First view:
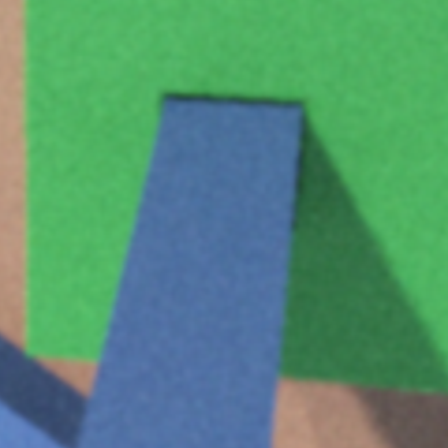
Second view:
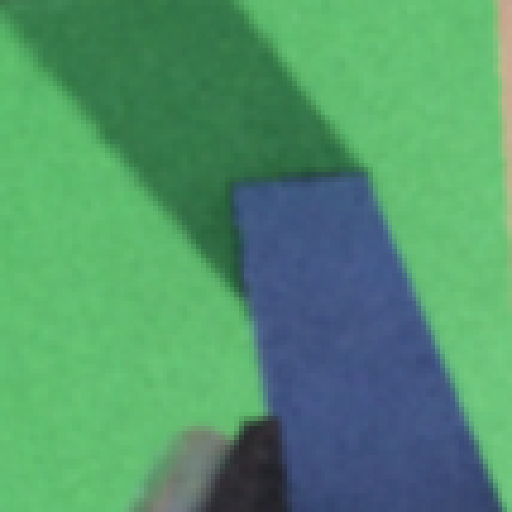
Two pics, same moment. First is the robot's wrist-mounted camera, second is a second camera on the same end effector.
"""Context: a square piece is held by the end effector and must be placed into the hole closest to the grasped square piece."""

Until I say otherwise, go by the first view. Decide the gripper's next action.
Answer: It's lined up and straight, so guide it straight in.
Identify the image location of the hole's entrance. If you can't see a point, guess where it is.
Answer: [228, 162]
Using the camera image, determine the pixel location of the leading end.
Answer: [228, 164]
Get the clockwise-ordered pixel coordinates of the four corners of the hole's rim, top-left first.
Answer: [163, 95], [304, 103], [291, 228], [157, 218]
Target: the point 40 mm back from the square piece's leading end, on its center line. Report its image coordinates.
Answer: [185, 426]
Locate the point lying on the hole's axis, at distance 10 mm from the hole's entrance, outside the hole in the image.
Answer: [219, 216]
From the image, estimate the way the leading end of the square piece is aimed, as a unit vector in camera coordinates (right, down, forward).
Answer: [0.20, -0.57, 0.79]
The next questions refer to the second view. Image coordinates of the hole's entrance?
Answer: [307, 244]
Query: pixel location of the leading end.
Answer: [307, 243]
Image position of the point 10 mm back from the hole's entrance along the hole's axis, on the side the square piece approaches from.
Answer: [316, 277]
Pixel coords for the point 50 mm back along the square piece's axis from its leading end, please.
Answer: [364, 453]
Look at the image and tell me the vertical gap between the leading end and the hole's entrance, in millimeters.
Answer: 0.2 mm
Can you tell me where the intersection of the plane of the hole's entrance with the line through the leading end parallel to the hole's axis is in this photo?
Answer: [307, 243]
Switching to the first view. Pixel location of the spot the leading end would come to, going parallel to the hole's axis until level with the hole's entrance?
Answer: [228, 163]
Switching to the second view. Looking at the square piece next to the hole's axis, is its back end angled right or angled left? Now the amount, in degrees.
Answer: 0°
